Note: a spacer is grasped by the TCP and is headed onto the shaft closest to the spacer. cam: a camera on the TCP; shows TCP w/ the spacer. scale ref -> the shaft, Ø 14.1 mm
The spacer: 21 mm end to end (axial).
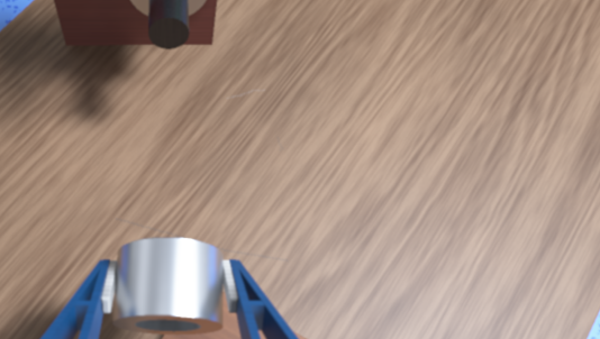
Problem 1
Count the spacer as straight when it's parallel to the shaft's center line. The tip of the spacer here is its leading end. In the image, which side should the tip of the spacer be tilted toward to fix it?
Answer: Left
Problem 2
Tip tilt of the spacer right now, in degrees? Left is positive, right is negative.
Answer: -2°
